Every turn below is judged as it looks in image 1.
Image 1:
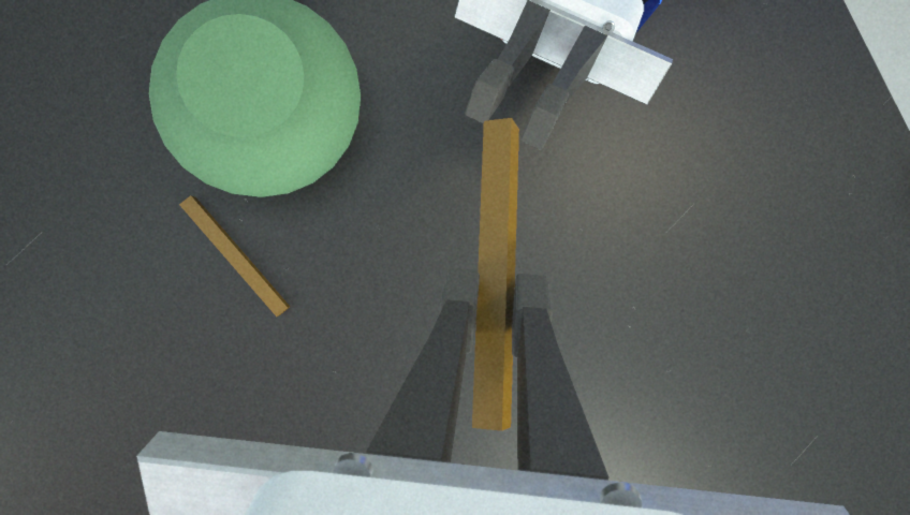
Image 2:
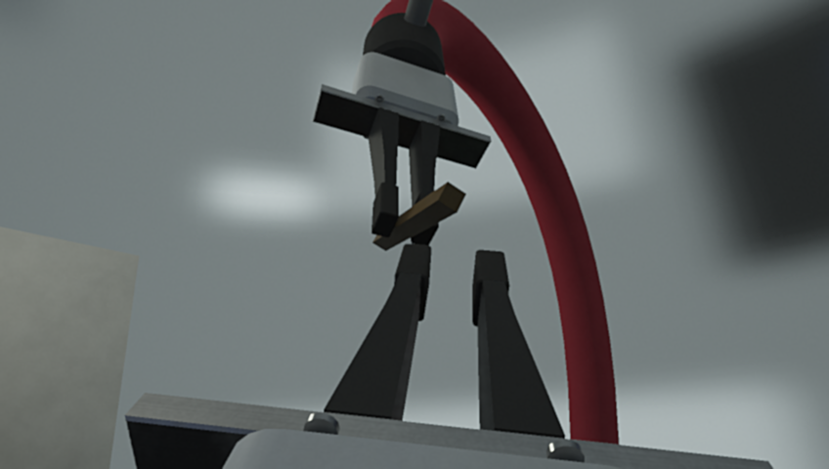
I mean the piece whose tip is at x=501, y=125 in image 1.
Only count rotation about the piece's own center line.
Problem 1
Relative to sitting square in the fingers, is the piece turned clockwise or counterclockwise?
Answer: counterclockwise

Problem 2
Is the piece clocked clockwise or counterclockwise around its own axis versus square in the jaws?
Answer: counterclockwise

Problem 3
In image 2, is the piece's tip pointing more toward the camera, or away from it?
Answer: toward
